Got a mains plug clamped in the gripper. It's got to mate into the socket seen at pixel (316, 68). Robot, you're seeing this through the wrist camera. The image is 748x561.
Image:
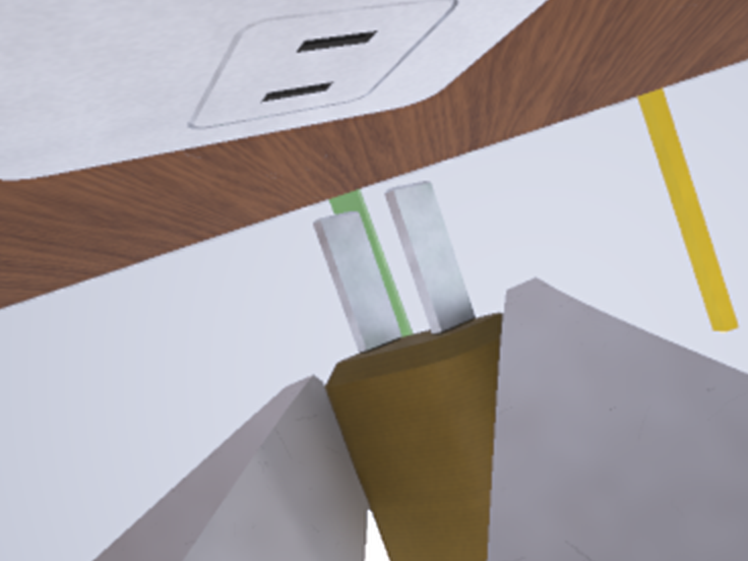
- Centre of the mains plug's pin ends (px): (369, 200)
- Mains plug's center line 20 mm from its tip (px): (425, 362)
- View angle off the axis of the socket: 73°
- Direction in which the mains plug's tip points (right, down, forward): [-0.30, -0.94, -0.16]
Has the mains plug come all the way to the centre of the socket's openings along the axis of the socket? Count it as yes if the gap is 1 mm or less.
No
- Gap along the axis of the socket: 12.2 mm
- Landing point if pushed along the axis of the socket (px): (332, 97)
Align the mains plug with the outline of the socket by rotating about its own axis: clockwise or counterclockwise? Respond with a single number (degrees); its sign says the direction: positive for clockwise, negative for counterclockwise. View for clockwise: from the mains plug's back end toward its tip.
-20
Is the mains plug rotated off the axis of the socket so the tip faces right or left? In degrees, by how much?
1° right
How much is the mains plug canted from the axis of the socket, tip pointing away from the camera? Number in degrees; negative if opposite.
-3
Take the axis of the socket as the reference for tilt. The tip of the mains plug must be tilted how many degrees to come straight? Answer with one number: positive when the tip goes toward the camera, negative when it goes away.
-3°
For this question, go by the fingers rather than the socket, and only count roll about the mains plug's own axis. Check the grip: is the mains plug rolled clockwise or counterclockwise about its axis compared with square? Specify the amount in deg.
32° counterclockwise
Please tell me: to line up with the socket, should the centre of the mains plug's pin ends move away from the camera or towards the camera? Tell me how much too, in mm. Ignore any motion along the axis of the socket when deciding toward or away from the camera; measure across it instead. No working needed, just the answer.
11.9 mm towards
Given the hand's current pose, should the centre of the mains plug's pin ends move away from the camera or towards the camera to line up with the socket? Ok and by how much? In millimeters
11.9 mm towards
